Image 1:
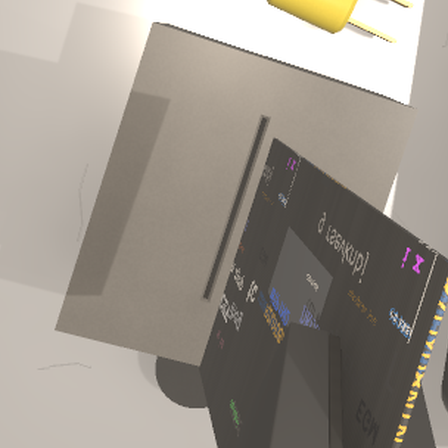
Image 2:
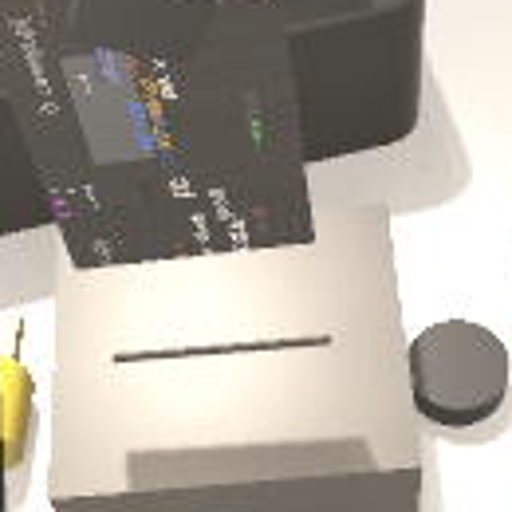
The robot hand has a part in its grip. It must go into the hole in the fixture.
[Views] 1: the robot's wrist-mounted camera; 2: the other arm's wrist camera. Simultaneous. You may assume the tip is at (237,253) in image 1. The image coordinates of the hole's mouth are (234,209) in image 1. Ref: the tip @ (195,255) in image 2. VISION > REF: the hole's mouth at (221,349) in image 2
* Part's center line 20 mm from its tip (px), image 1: (254,285)
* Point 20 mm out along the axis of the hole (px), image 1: (235,230)
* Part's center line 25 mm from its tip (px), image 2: (173,173)
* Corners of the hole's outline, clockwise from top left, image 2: (117,355), (325,338), (325,343), (117,360)
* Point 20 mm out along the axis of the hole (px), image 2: (212,307)
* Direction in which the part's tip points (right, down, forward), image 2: [0.10, 0.61, 0.79]
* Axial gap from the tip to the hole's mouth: 42.1 mm
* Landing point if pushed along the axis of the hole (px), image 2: (216,350)
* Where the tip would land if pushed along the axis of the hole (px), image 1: (236,205)

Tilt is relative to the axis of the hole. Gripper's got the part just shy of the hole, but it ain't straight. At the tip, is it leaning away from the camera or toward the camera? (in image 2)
Toward

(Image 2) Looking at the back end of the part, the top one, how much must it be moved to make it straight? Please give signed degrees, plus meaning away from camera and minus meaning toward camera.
-8.6°

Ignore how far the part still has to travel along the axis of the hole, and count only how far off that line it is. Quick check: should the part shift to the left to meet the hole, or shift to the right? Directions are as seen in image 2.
It should shift to the right.

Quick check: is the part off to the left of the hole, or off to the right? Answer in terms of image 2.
It's off to the left.

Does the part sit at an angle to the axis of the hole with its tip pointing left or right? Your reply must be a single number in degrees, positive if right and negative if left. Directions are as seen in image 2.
+1.4

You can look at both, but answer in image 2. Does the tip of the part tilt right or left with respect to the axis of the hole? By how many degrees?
1.4° right

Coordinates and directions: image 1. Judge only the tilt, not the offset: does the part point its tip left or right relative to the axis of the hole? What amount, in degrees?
8.7° left

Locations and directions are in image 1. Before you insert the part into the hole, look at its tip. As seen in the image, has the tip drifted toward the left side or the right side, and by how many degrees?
The left side, 8.7 degrees
